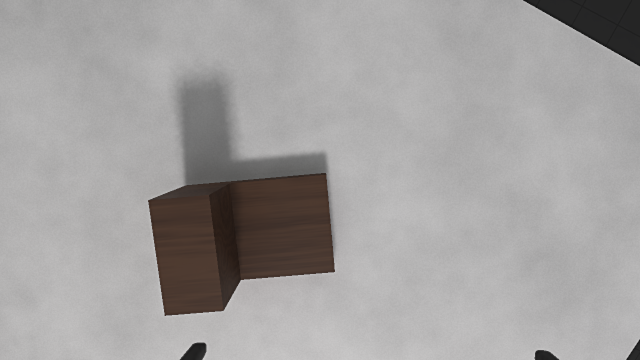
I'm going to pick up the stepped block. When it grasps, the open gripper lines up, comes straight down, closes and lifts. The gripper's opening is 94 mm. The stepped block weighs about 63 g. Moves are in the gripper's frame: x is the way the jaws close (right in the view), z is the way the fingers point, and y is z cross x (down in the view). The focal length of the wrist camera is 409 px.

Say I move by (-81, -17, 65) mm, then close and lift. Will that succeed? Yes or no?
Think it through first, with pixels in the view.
Open fingertips: (65, 231) and (277, 235)
Their height above the table: 54 mm
Way in: clear.
Between the pads: nothing. They close 5 mm short of it.
Answer: No
